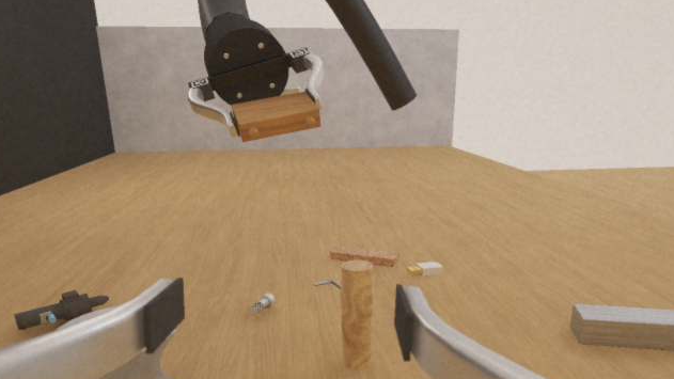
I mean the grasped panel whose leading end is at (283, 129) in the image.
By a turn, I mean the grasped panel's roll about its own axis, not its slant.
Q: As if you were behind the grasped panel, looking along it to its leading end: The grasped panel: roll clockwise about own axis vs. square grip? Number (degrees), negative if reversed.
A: -7.0
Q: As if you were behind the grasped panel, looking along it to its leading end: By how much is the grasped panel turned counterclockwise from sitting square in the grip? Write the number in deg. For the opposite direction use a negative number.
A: 7.0
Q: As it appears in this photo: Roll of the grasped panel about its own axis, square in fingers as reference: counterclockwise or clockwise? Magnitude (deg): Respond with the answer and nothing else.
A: clockwise, 7.0°
